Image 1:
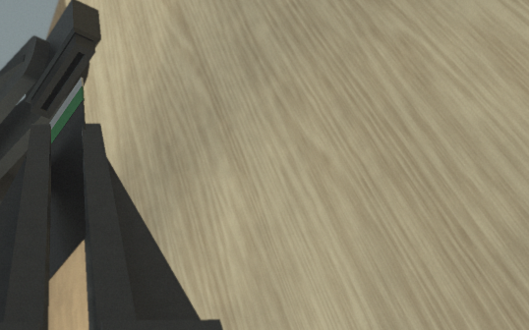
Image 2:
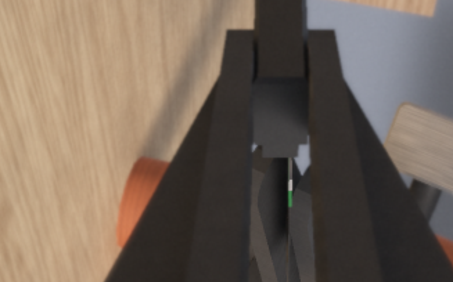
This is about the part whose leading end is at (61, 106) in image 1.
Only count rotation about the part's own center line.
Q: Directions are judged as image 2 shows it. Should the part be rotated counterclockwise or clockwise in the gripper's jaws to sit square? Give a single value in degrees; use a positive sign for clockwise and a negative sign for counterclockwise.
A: +28.5
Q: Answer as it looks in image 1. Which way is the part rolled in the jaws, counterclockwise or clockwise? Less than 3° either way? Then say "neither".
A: clockwise
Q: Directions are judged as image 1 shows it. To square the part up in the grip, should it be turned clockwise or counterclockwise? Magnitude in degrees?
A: counterclockwise, 28.5°
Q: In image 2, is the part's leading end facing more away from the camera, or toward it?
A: toward
